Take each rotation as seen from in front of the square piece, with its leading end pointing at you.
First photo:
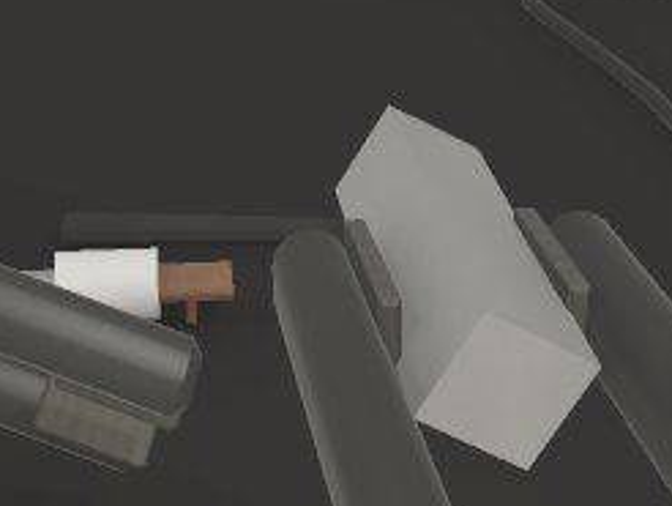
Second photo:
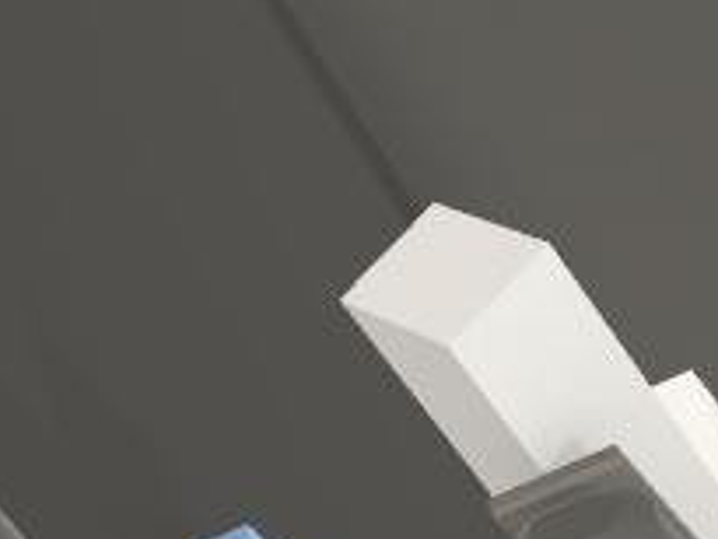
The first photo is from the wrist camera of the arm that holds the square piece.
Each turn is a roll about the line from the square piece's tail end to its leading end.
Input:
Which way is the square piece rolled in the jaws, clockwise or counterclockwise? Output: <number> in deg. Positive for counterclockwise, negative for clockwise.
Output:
31

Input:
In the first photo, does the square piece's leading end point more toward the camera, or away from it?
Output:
Away

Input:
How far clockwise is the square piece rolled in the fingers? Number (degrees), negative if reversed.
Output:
-31
